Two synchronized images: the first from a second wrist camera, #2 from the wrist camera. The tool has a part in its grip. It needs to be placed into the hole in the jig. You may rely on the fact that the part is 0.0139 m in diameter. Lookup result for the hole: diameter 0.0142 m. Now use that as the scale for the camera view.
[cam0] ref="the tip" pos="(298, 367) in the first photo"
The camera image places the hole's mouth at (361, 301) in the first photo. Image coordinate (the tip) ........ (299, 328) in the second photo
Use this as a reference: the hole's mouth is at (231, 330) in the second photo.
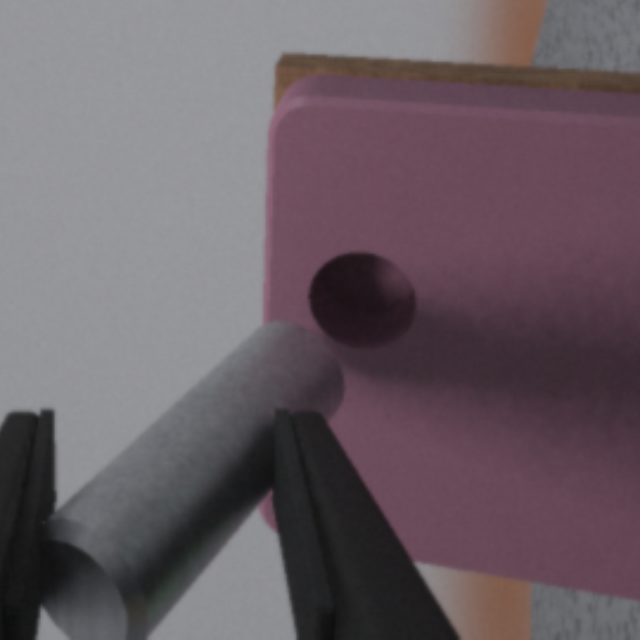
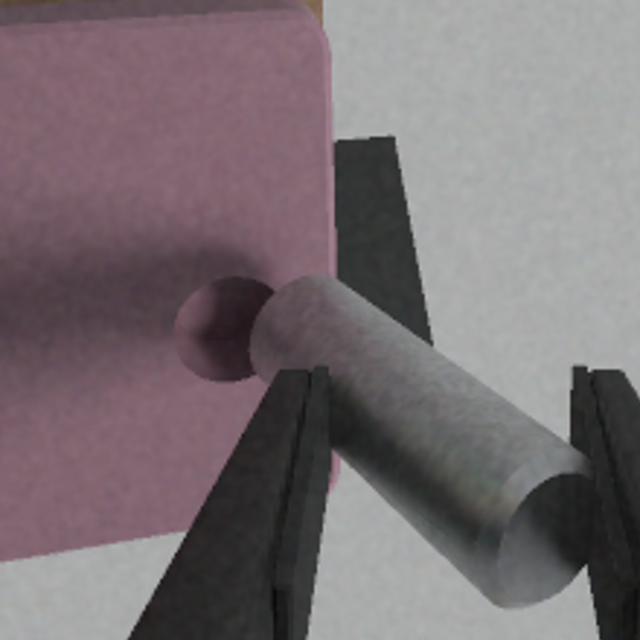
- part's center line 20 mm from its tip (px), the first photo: (217, 451)
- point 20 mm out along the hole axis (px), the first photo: (351, 380)
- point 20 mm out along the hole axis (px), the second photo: (247, 420)
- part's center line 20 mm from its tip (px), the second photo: (391, 405)
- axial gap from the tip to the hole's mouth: 10.7 mm
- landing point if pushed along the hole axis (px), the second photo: (287, 287)
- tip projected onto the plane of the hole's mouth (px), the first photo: (307, 327)
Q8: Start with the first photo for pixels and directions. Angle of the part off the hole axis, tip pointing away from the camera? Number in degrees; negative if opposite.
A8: -4
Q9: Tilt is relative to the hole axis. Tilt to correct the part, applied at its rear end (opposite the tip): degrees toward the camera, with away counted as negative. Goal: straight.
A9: 4°
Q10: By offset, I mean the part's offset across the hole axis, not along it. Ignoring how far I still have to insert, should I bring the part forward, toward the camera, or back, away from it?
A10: I should bring it forward.
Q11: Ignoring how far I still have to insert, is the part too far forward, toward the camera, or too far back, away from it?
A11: It's too far back.
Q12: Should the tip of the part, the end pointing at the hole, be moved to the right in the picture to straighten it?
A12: No
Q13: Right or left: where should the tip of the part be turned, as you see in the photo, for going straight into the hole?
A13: left
